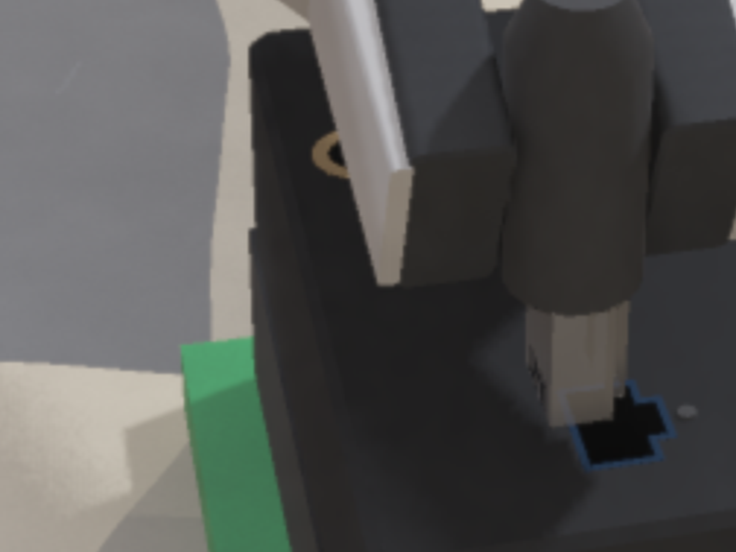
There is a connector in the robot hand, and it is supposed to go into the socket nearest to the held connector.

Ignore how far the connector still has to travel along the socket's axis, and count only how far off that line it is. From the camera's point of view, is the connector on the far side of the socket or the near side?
The near side
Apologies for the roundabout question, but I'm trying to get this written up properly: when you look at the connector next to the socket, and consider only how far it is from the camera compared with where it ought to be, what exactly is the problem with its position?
It's too close to the camera
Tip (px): [568, 390]
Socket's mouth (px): [609, 424]
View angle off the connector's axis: 51.0°
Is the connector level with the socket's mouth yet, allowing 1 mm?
No
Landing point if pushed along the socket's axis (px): [566, 436]
